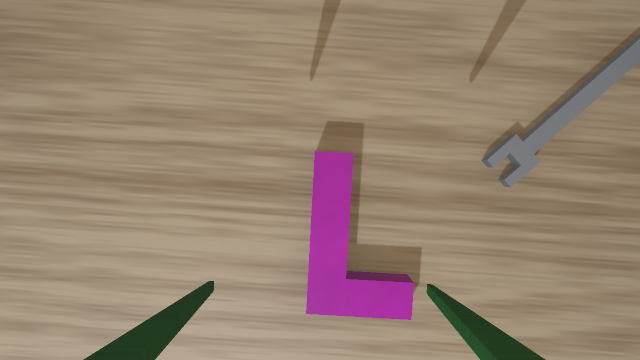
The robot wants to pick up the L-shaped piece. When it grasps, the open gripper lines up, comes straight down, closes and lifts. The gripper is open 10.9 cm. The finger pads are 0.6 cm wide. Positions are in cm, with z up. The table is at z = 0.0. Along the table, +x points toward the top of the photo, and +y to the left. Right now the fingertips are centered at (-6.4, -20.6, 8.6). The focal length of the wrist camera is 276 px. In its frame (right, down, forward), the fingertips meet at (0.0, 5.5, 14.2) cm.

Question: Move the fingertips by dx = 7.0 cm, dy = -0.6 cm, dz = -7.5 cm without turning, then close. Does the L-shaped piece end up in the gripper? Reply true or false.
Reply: true
